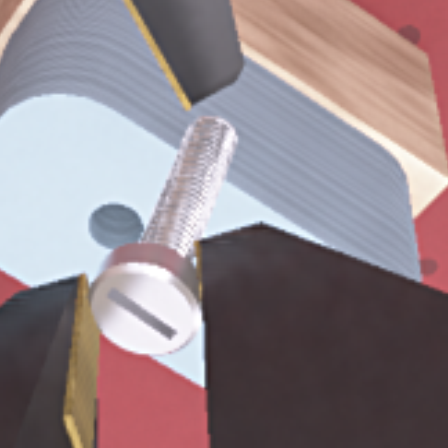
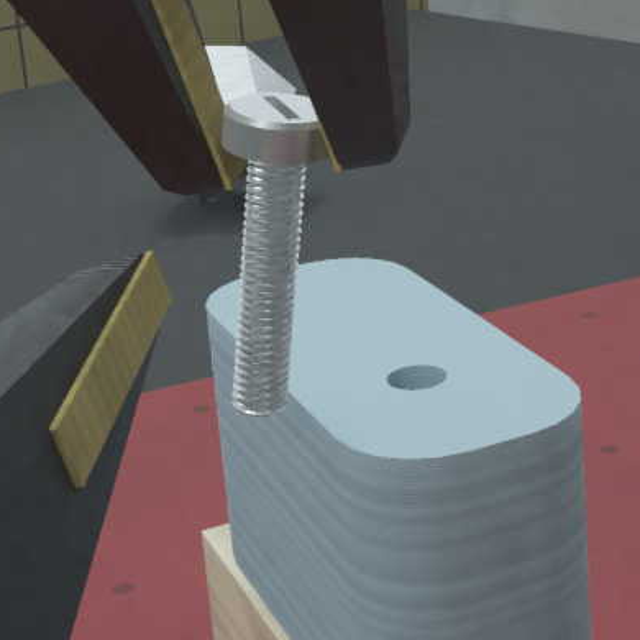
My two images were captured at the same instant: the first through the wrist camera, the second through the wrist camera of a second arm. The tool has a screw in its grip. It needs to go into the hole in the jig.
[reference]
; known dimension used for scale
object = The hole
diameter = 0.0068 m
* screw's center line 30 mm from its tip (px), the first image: x=150, y=293
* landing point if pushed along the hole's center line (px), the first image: x=212, y=133
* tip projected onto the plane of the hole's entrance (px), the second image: x=259, y=409
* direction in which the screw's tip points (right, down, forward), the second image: [-0.11, 0.95, 0.29]
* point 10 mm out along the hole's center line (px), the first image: x=107, y=274
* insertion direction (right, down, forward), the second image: [0.05, 0.97, 0.25]

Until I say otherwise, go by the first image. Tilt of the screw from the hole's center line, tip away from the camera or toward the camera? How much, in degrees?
toward, 3°

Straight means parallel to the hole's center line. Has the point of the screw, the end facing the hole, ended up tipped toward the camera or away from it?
Toward the camera
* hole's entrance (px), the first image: x=115, y=226
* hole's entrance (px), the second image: x=416, y=377

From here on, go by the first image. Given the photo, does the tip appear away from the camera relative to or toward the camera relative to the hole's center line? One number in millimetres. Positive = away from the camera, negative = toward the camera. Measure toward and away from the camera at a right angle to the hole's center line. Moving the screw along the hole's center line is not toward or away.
-14.7

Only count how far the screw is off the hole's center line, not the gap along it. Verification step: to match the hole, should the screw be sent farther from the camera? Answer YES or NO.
YES
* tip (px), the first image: x=212, y=136
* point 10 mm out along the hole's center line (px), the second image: x=410, y=292

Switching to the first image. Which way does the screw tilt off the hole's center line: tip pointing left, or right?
right

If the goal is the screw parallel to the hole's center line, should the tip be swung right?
no
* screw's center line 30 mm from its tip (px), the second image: x=278, y=138
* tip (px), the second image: x=259, y=404
